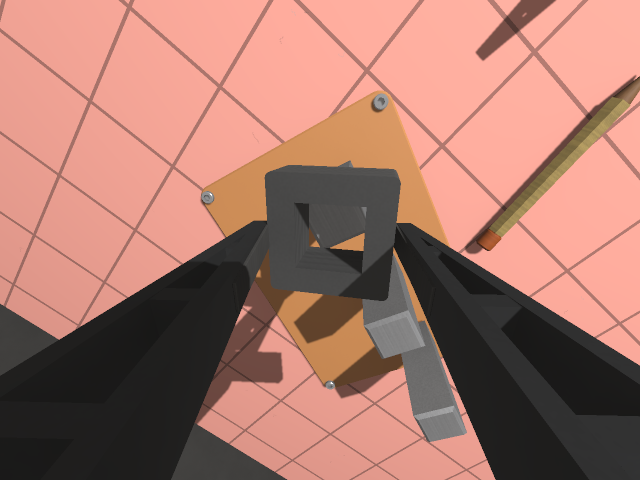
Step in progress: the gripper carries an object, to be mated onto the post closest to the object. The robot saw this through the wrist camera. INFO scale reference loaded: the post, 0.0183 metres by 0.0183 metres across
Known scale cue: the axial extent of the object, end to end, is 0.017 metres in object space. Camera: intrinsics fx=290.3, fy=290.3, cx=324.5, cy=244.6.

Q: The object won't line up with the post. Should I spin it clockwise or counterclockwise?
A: Spin it 28.1° counterclockwise.

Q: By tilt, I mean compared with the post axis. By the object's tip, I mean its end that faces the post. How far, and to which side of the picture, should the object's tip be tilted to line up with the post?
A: 5.1° to the left

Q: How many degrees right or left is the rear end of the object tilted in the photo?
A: 5.1° left.

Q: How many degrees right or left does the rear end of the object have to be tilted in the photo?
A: 5.1° right.

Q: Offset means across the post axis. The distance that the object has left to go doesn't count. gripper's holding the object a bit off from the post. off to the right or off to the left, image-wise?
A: to the right

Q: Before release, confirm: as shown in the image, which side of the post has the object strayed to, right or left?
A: Right

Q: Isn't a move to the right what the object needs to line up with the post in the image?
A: No

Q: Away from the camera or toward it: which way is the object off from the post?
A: toward

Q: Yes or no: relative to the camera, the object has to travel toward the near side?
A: No
